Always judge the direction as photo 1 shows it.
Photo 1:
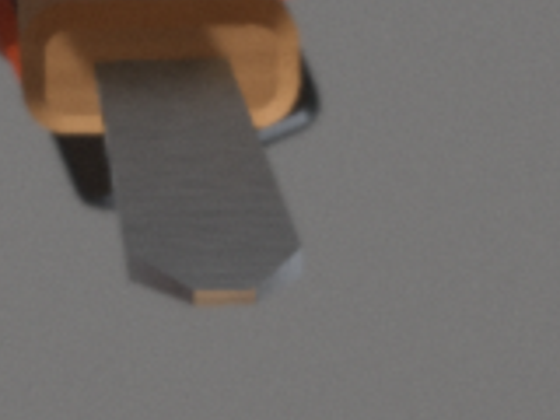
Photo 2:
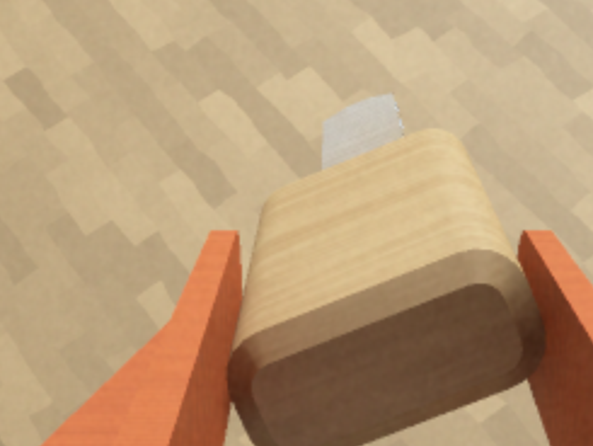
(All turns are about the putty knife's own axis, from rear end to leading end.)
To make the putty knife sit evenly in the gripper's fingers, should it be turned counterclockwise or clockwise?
counterclockwise
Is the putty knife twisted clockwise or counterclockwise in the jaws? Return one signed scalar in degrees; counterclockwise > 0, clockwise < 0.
-22
